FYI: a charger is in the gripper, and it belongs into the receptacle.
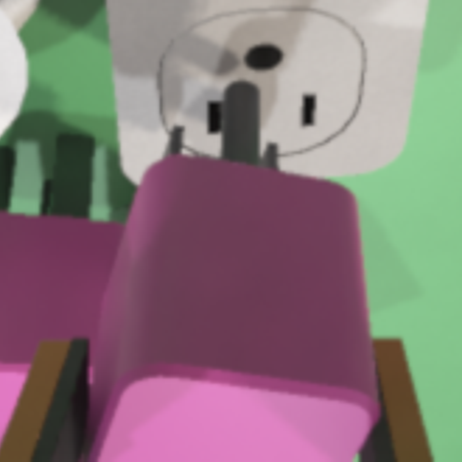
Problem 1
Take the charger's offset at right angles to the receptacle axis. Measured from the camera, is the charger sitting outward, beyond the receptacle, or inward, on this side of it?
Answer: Outward

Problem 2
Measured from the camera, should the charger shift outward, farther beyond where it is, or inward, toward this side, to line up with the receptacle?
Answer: Inward

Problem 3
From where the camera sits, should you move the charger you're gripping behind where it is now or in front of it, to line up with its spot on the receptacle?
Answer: In front

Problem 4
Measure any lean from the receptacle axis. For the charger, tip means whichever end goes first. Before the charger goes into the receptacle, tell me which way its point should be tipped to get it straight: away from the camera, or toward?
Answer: Toward

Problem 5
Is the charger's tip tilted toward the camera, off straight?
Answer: No.

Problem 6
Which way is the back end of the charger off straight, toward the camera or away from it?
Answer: Toward the camera, by 3°.

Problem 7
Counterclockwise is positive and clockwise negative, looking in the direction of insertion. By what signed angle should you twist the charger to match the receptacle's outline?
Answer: +14°

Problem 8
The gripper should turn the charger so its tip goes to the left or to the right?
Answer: So the tip goes to the left.

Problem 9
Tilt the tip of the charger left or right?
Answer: Left

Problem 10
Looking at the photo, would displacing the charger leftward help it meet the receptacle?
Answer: No

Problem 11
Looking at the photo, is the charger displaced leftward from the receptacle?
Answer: Yes

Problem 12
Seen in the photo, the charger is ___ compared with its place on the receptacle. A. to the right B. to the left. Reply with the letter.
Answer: B
